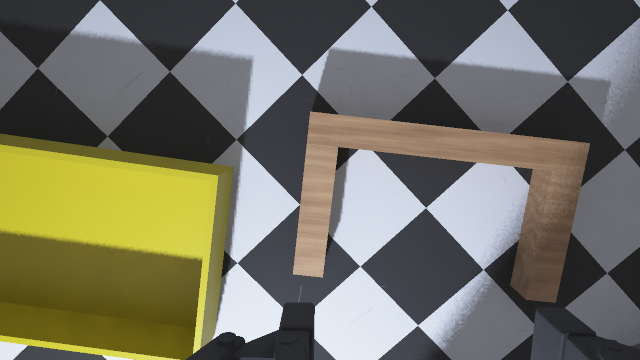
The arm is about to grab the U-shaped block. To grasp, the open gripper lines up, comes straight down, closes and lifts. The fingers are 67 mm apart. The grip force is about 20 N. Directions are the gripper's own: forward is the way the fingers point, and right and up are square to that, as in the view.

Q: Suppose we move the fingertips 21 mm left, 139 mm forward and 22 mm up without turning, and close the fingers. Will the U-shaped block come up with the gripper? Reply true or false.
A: true

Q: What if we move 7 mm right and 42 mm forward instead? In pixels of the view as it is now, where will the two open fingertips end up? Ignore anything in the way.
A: (334, 277) and (498, 280)

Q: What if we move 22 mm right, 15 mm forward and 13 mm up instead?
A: (379, 273) and (576, 277)
